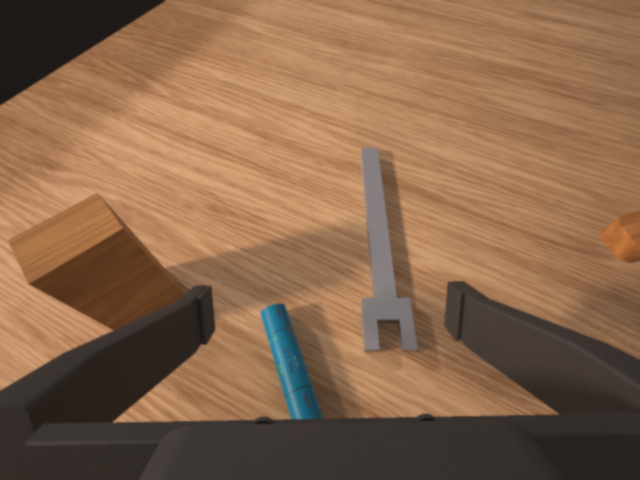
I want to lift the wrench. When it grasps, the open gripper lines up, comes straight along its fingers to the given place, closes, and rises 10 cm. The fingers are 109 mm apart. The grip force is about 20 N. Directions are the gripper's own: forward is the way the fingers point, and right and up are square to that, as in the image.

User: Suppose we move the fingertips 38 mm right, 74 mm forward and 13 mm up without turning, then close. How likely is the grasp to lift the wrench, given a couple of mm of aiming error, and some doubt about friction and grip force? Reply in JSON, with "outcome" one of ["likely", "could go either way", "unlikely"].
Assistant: {"outcome": "likely"}
